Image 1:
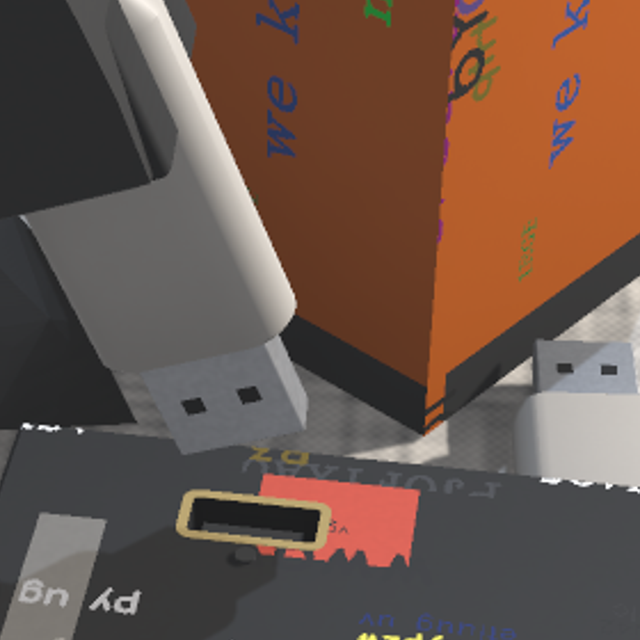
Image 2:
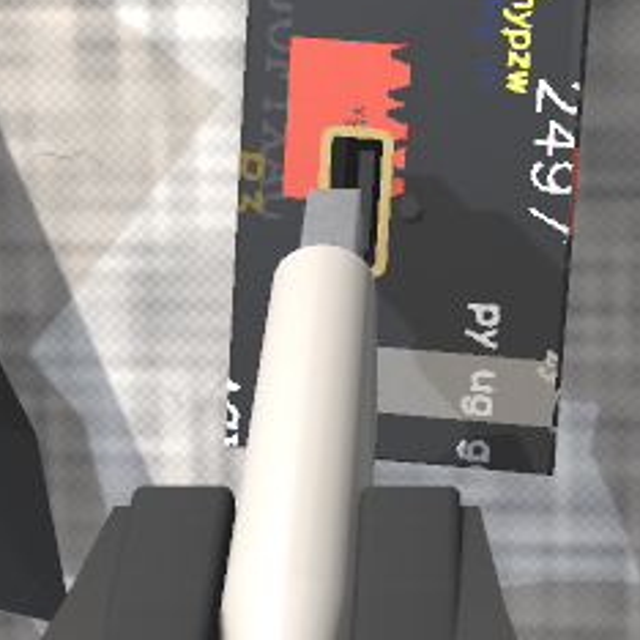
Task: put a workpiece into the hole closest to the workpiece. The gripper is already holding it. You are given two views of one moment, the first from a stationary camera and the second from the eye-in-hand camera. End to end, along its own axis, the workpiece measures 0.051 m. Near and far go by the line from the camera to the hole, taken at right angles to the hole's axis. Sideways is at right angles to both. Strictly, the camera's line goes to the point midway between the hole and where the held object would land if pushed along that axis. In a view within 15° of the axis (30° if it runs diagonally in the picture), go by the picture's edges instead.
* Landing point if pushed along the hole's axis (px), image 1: [245, 518]
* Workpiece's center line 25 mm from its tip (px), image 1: [144, 221]
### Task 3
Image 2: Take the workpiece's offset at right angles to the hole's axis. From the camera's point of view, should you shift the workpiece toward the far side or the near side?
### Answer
The near side
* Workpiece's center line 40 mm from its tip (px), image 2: [296, 623]
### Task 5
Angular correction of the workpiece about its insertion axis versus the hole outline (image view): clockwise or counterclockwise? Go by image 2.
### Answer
clockwise
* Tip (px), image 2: [336, 245]
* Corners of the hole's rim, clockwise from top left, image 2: [332, 135], [383, 139], [375, 267], [324, 263]
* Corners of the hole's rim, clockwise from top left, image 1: [194, 496], [321, 510], [315, 543], [185, 529]
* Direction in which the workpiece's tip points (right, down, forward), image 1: [0.33, 0.67, 0.66]
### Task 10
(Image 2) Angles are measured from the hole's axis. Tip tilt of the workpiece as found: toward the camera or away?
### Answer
As found, the tip is tilted 17° toward the camera.
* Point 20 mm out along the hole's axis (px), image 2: [323, 265]
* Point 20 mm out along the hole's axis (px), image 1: [255, 353]
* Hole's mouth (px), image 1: [253, 520]
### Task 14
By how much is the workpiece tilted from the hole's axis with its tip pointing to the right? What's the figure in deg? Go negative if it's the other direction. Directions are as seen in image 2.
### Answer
-12
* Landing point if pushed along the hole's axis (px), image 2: [352, 210]
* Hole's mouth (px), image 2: [353, 201]
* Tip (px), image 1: [245, 427]
